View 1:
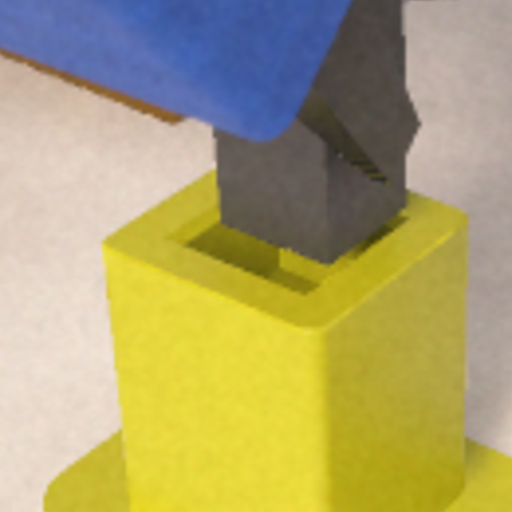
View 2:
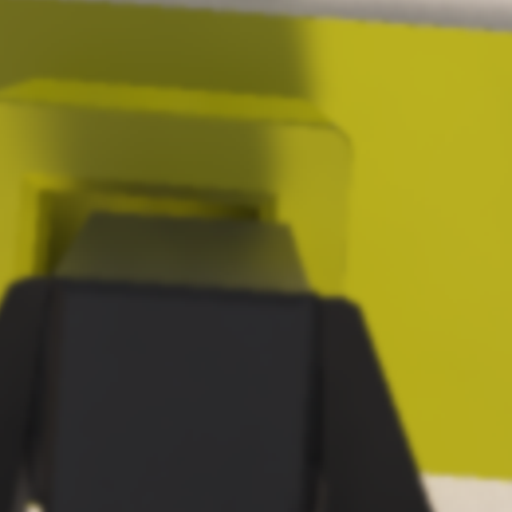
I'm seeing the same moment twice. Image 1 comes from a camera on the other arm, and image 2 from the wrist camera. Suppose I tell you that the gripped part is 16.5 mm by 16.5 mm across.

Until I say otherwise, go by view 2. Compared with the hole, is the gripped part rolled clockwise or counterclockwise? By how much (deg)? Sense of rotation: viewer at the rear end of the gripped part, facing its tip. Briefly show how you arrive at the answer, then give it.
Across its tip, its midline runs from (96, 309) to (273, 320)
Matched to the hole, that would run from (96, 307) to (273, 322)
So it's rolled about 1° counterclockwise
Answer: Counterclockwise, 1°
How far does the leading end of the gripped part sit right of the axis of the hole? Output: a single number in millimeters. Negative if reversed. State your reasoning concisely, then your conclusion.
Tip at (184, 314), hole at (139, 312)
Gap along the axis ≈ 2.2 mm
Pushed straight in, it lands at (185, 310)
Its miss has a component of 45.5 px right
Scale that way ≈ 11.8 px/mm
Offset = 45.5 / 11.8 = 3.9 mm
Answer: 3.9
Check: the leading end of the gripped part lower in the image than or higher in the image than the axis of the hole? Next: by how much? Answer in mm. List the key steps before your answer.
Tip at (184, 314), hole at (139, 312)
Gap along the axis ≈ 2.2 mm
Pushed straight in, it lands at (185, 310)
Its miss has a component of 2.6 px up in the image
Scale that way ≈ 11.95 px/mm
Offset = 2.6 / 11.95 = 0.2 mm
Answer: Higher, 0.2 mm
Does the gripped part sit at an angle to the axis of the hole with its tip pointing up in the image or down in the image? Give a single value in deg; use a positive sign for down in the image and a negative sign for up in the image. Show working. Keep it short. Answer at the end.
Tip at (184, 314)
30 mm back along its center line: (176, 400)
If it were straight, that would be at (176, 393)
The difference has a component of 6.7 px down in the image
At about 15.43 px/mm, that's 6.7 / 15.43 = 0.4 mm
Its rear end leans asin(0.4 / 30) = 1° that way, so its tip points up in the image
Answer: -1
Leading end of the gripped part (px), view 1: (315, 220)
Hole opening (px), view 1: (288, 228)
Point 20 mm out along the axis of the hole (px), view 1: (282, 86)
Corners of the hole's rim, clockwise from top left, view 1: (180, 236), (275, 173), (394, 219), (303, 286)
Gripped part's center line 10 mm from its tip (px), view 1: (311, 151)
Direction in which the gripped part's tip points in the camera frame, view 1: [-0.07, 0.76, 0.64]
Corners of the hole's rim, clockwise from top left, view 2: (37, 190), (260, 208), (243, 436), (18, 417)
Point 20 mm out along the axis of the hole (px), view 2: (127, 359)
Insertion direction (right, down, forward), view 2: [0.02, 0.06, 1.00]
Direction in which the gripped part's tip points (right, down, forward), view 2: [0.03, 0.04, 1.00]
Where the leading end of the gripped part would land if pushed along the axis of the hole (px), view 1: (315, 236)
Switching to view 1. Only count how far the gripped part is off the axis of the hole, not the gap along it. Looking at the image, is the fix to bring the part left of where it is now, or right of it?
The fix is to bring it left.
